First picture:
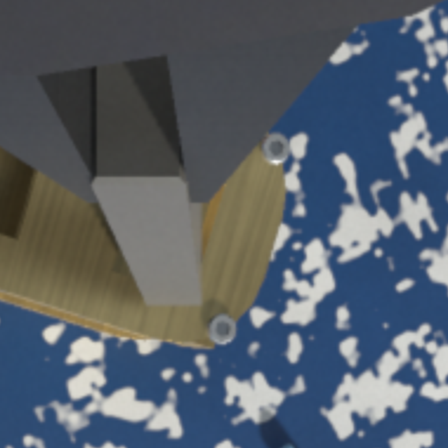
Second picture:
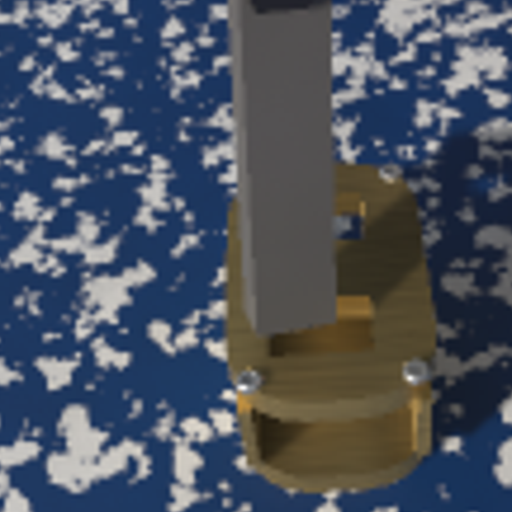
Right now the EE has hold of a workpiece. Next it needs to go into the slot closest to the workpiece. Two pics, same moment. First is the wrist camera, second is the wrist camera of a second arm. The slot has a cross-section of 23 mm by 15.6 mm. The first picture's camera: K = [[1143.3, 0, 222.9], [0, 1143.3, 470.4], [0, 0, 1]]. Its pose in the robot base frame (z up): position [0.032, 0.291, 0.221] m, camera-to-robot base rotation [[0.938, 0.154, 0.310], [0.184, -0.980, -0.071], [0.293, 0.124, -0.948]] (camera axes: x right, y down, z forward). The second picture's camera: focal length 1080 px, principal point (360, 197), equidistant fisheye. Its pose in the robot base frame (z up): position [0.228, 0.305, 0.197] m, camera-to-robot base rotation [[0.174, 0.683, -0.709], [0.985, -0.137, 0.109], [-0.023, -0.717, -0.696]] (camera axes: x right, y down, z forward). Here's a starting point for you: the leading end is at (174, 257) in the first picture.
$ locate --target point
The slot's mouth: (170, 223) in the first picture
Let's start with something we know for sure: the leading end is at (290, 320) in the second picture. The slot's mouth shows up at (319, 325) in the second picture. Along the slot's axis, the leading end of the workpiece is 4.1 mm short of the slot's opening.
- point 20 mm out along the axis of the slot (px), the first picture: (200, 214)
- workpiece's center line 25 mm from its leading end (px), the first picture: (167, 227)
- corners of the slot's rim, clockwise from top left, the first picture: (148, 147), (227, 177), (191, 298), (111, 271)
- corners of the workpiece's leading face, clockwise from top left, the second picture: (249, 317), (320, 304), (332, 323), (259, 337)
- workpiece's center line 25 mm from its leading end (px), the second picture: (286, 216)
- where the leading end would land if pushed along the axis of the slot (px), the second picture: (292, 332)
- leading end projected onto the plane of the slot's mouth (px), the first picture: (168, 258)
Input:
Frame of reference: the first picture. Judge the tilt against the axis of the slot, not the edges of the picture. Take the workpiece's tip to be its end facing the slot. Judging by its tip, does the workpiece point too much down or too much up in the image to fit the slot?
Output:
down
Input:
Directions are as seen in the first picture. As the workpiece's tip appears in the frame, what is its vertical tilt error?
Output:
Tip tilted down
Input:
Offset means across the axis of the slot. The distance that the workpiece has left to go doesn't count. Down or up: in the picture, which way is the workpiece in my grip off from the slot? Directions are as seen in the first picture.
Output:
down
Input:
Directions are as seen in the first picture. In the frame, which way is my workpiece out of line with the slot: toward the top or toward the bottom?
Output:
bottom
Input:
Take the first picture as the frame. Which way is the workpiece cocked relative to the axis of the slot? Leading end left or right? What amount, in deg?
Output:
right, 17 degrees
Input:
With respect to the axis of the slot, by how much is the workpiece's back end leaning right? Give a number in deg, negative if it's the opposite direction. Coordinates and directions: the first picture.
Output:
-17
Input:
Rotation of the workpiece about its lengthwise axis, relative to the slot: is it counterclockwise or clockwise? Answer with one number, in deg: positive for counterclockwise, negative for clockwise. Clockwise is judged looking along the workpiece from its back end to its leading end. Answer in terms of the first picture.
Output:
16
